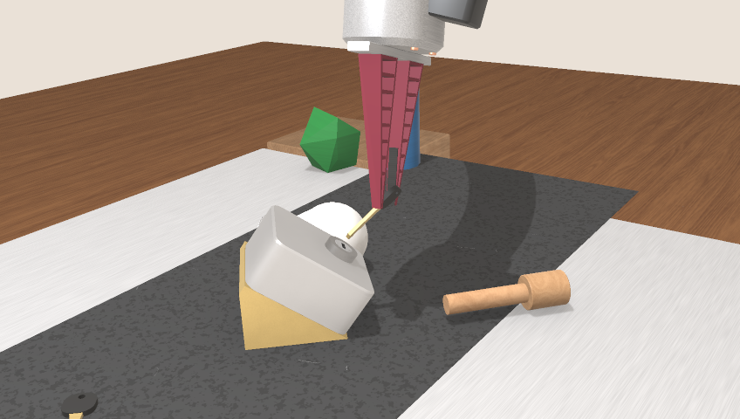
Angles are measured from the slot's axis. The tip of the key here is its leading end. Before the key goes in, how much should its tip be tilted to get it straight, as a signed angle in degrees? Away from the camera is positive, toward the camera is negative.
+8°
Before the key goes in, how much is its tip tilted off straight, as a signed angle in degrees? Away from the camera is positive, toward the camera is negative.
-8°
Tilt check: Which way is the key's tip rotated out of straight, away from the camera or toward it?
The tip is rotated 8° toward the camera.
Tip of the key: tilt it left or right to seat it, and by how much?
Right by 11°
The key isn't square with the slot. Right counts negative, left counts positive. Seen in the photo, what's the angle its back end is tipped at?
-11°
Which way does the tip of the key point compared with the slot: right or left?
Left
